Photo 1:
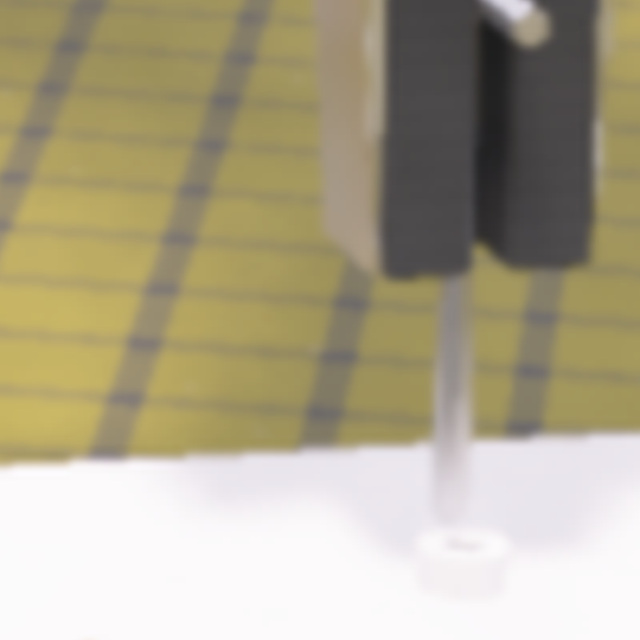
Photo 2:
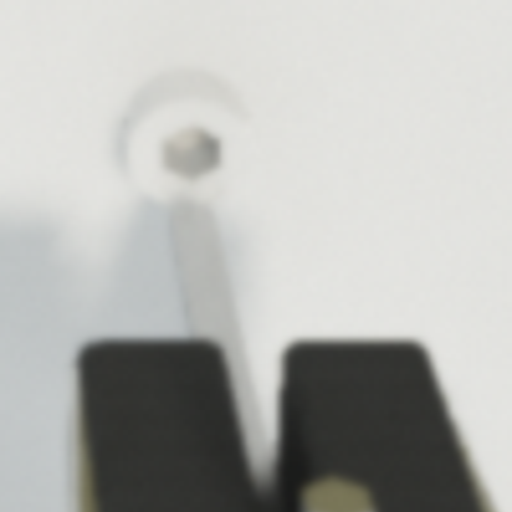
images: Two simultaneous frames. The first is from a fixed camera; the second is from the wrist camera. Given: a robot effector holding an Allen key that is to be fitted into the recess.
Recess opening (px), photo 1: (463,544)
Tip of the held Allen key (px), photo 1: (449,516)
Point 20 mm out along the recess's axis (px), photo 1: (478,306)
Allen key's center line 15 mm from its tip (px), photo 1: (454,339)
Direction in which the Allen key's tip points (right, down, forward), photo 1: [-0.02, 0.97, 0.25]
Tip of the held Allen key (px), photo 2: (190,218)
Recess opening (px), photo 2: (190,154)
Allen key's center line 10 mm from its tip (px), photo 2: (212,319)
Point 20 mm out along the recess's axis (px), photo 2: (222,366)
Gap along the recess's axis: 1.2 mm
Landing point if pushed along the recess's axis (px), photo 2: (188,206)
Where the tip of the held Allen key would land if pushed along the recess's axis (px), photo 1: (449,530)
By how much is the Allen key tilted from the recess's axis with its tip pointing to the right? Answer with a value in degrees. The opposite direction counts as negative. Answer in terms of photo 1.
2
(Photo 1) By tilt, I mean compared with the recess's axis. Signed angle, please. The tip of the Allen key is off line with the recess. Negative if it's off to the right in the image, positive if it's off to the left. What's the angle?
-2°
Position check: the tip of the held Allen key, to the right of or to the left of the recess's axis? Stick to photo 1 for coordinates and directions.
Left
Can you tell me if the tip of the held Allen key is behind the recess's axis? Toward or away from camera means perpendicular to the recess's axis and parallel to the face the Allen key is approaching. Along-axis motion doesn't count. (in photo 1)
Yes
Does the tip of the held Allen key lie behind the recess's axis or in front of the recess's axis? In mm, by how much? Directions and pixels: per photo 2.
Behind, 3.5 mm
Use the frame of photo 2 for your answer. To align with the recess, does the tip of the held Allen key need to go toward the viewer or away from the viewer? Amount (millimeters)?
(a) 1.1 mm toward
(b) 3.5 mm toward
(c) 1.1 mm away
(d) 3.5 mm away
b
